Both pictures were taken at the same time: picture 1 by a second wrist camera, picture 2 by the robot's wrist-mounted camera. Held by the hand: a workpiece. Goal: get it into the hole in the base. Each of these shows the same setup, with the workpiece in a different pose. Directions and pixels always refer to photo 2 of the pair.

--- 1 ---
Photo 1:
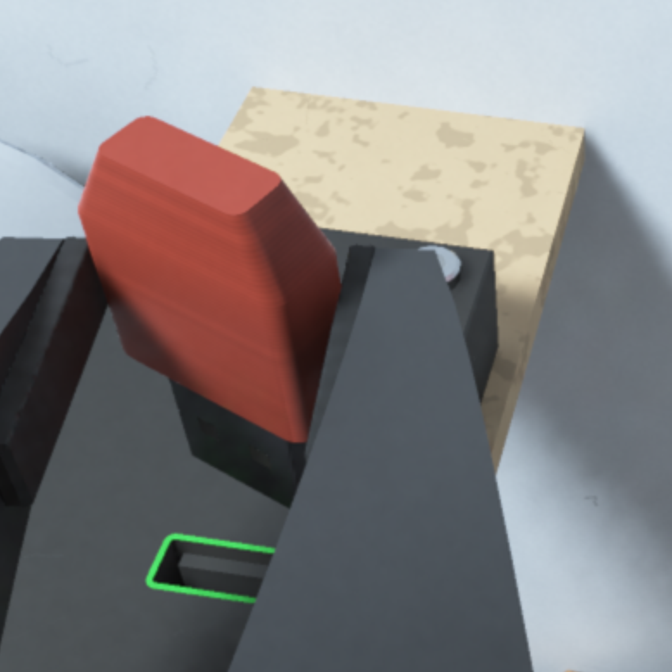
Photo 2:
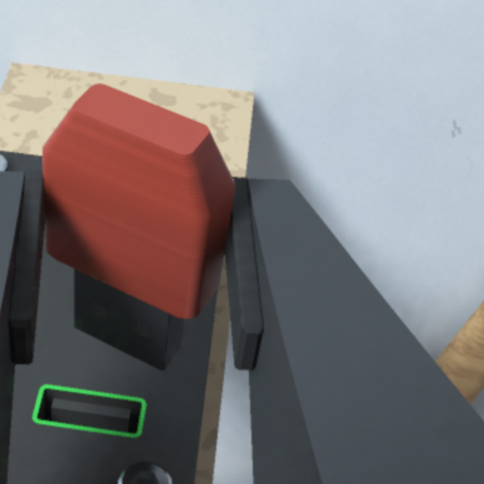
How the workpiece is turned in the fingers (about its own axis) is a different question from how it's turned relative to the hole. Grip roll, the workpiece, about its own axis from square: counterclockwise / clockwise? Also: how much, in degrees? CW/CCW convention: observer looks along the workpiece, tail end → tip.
30 degrees clockwise

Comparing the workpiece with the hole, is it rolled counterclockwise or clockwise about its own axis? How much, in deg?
22 degrees clockwise

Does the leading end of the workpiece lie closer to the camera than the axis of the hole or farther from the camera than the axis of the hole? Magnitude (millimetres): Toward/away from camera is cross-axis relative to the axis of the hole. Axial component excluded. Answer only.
2.9 mm farther

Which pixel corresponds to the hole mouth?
(89, 410)

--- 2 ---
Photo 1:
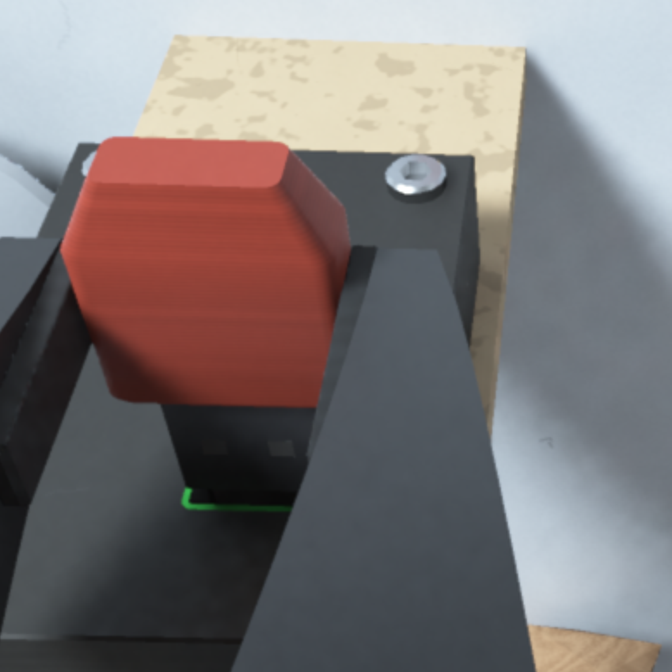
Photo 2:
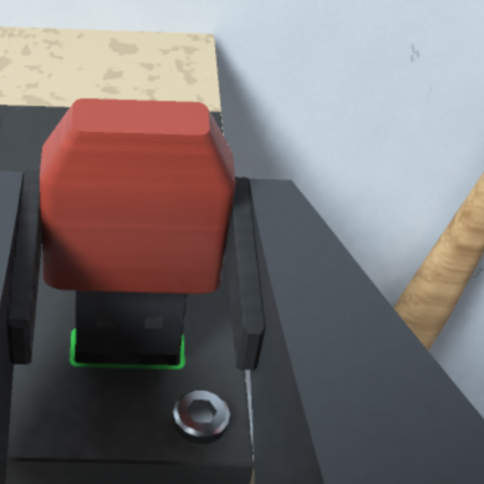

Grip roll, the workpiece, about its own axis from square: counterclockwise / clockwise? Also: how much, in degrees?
0 degrees

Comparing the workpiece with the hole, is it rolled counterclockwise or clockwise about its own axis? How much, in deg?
0 degrees

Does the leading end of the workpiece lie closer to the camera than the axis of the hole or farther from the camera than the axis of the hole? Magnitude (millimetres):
0.0 mm

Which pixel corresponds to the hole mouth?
(127, 348)

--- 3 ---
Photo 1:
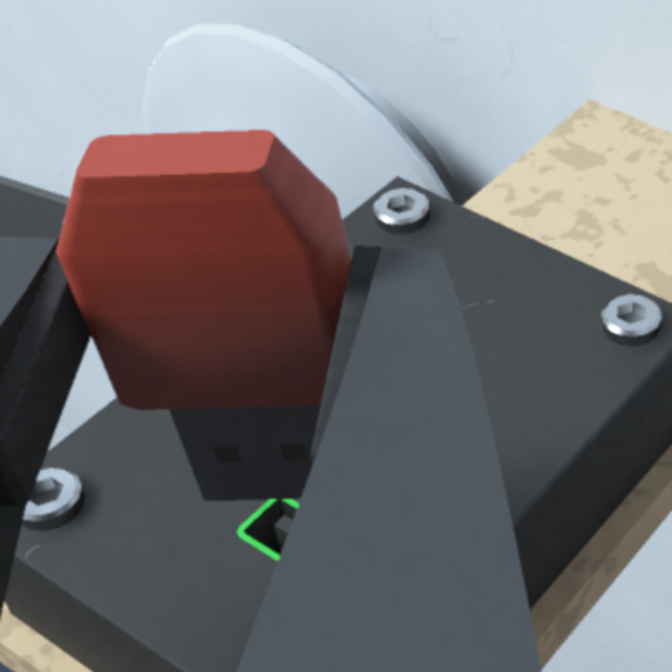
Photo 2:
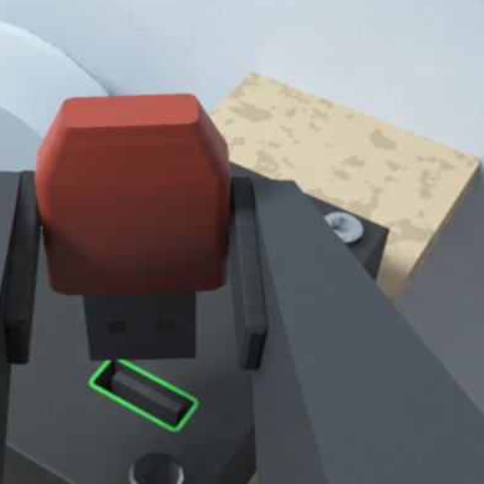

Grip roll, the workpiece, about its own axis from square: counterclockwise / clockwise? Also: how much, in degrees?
0 degrees

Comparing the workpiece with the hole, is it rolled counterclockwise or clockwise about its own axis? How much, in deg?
33 degrees counterclockwise

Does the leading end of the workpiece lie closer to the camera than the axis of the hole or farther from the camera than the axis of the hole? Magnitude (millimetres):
2.0 mm closer

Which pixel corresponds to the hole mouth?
(143, 392)

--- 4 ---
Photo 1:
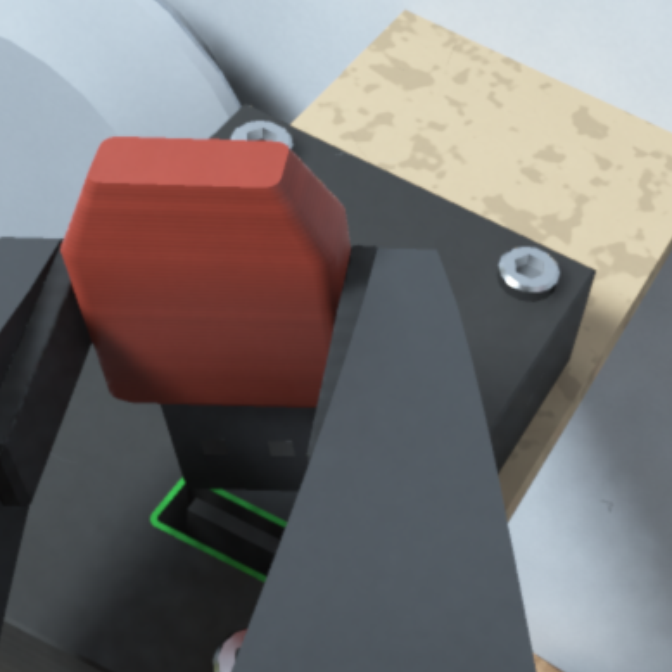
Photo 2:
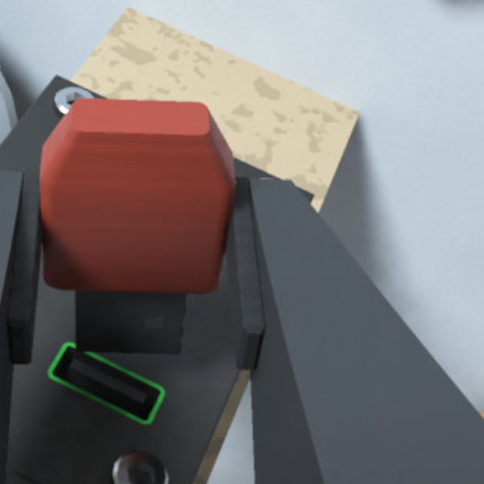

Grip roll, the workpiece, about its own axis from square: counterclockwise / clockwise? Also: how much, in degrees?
0 degrees

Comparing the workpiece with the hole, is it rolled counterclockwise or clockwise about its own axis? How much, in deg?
22 degrees counterclockwise

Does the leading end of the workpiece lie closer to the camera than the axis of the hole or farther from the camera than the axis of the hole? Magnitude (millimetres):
4.0 mm farther

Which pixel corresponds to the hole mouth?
(106, 382)

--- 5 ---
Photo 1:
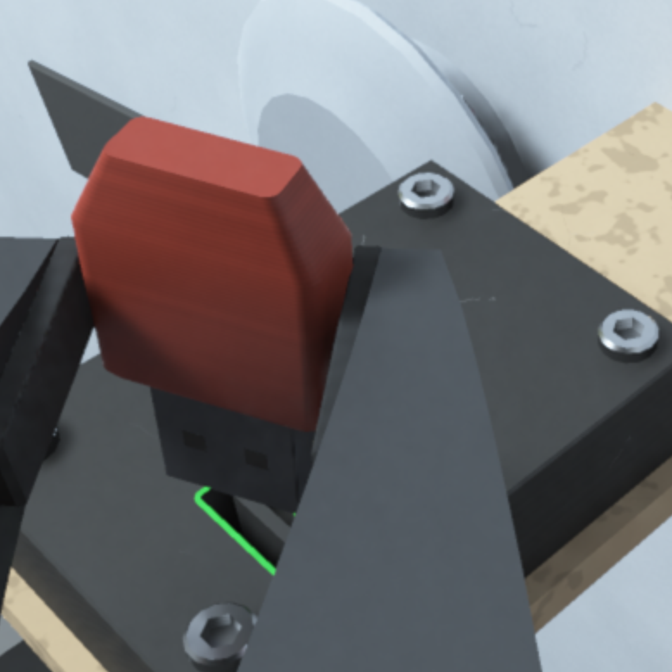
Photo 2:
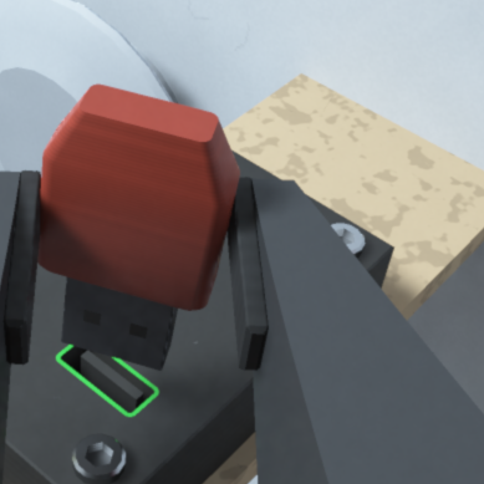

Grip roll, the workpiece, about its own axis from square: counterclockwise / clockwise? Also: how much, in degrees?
16 degrees clockwise

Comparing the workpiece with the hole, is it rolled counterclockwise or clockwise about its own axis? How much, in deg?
27 degrees counterclockwise

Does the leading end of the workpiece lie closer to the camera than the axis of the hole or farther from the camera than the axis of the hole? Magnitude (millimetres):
3.4 mm closer

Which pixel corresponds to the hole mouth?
(106, 374)
